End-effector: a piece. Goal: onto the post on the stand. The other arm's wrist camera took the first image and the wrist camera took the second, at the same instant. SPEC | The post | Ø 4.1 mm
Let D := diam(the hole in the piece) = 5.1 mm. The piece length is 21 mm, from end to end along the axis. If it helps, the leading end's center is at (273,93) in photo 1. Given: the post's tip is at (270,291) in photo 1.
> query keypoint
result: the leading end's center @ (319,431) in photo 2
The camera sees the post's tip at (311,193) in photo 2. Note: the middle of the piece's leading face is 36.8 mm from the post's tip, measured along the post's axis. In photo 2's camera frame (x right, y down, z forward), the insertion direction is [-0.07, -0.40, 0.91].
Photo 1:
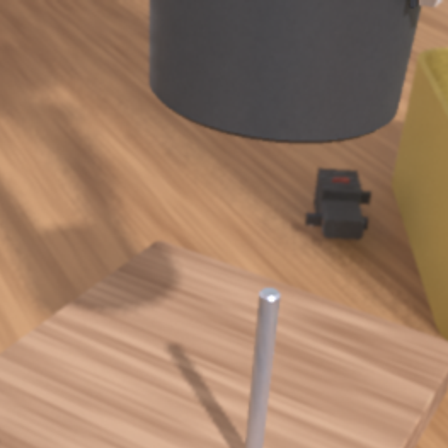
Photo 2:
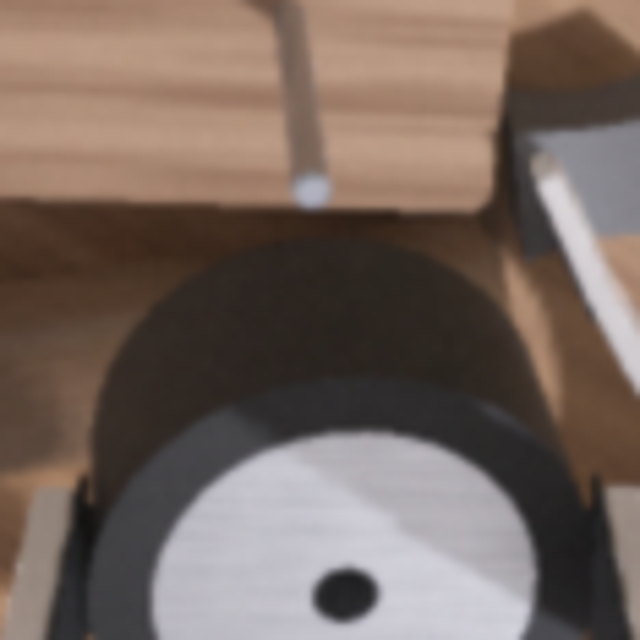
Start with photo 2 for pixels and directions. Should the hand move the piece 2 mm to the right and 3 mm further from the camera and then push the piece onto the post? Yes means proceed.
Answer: No. That move goes the wrong way. Shift the piece 2 mm to the right and 3 mm nearer to the camera. Then push it straight on.
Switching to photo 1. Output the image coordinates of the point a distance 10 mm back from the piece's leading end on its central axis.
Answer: (281,22)
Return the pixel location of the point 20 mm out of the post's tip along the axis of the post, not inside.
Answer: (280,191)
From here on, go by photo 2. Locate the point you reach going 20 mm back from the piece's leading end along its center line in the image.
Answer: (344,585)
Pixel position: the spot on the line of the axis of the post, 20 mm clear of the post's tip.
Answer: (324,295)
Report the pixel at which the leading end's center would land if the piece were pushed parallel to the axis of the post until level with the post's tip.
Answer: (296,221)
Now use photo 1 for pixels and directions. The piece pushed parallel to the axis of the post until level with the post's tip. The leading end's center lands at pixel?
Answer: (255,297)
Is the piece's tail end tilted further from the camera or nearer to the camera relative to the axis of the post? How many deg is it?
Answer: 0 degrees
